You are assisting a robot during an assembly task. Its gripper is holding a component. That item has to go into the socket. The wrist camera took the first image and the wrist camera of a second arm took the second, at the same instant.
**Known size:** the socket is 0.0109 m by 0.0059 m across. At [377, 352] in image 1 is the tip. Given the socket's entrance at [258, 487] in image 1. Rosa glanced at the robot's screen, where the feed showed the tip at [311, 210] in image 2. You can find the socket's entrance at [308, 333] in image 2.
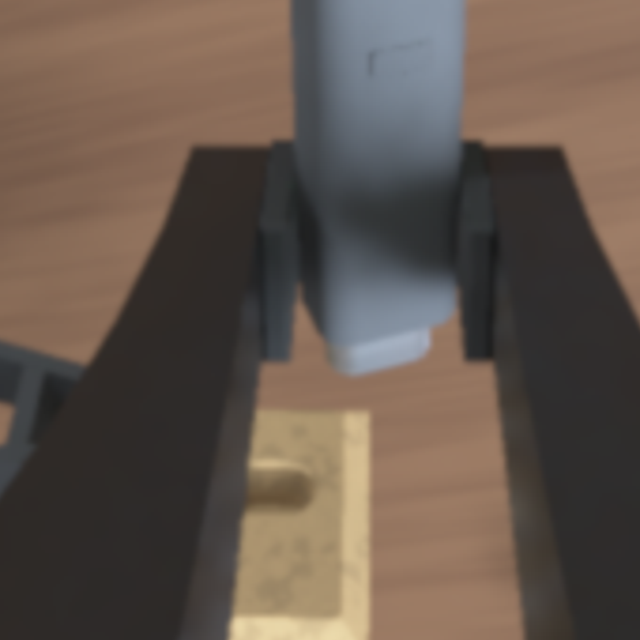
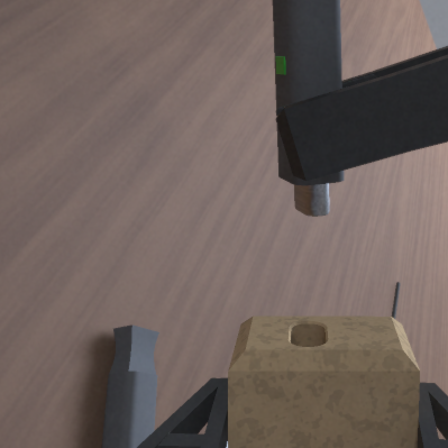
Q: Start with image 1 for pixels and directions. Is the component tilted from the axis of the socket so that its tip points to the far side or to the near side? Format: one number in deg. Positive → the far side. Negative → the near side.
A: -2.6

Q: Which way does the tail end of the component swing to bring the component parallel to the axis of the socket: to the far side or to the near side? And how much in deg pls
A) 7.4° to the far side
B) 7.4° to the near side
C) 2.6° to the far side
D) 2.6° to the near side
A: D

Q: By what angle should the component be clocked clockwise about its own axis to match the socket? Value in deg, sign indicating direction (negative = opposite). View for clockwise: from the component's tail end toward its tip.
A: 20.8

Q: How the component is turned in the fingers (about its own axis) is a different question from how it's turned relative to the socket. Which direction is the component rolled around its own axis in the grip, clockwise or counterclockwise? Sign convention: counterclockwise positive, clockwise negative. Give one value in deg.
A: 20.8

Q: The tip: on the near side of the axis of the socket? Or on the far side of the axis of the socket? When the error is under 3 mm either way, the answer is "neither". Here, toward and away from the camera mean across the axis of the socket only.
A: neither

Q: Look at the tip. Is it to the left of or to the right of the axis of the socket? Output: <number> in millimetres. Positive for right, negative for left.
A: 10.7

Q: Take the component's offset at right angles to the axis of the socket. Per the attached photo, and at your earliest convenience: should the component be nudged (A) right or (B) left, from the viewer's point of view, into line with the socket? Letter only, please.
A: B

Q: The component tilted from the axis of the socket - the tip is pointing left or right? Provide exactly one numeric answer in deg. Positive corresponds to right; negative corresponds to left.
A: 2.0

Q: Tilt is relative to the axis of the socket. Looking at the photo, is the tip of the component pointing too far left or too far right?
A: It's pointing too far right.
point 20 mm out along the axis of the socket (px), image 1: [256, 338]
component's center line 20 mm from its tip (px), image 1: [377, 173]
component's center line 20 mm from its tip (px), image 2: [308, 102]
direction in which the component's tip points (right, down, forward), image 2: [0.02, 0.99, 0.14]
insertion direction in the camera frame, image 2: [-0.02, 0.99, 0.10]
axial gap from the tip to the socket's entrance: 19.1 mm
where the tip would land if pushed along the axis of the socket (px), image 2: [310, 311]
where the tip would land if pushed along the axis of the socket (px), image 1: [370, 492]

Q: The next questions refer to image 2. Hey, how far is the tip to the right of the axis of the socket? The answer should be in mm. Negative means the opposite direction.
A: 0.3

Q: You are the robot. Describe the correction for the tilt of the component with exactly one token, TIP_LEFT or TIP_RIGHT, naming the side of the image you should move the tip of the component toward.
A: TIP_LEFT
